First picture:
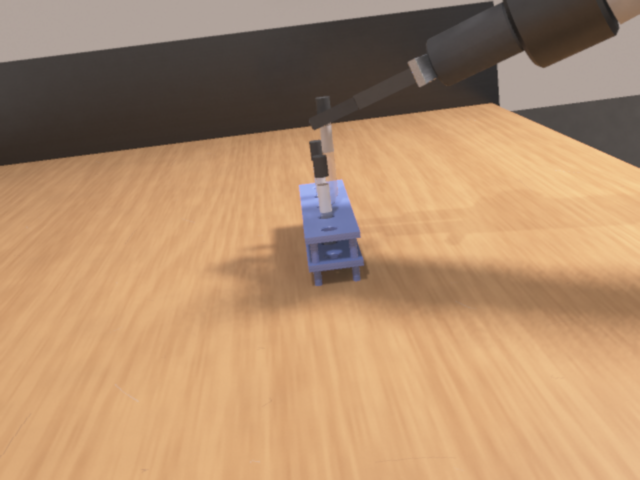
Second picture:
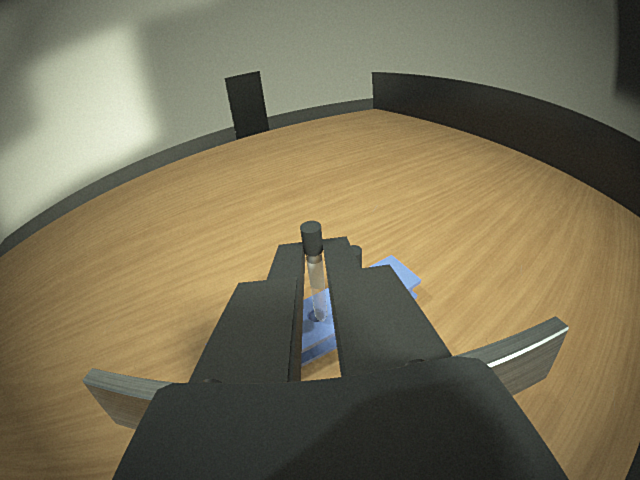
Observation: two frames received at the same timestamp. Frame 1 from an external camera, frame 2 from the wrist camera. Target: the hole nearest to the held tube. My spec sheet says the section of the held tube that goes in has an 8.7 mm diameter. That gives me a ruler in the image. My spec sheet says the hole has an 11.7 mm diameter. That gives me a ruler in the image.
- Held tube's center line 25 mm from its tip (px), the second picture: x=319, y=299
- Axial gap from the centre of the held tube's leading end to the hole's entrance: 0.001 m
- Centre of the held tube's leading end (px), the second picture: x=322, y=320
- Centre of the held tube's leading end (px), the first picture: x=333, y=203

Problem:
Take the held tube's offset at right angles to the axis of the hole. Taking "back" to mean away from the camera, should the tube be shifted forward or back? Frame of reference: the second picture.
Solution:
back

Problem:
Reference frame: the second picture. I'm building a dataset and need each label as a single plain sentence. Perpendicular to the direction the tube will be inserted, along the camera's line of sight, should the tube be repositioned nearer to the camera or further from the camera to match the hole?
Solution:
It should be repositioned further from the camera.
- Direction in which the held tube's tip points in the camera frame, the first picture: [0.11, 0.96, 0.24]
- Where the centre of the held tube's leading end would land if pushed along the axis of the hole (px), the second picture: x=322, y=321
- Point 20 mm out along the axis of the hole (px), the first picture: x=321, y=180
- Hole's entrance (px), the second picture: x=316, y=314
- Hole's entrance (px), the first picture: x=324, y=205
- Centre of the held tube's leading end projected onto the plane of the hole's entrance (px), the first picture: x=333, y=204
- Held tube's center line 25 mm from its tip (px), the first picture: x=330, y=171

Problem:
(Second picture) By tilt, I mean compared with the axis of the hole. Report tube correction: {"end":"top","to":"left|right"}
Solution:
{"end":"top","to":"left"}

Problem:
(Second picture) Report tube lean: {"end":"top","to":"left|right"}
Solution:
{"end":"top","to":"right"}
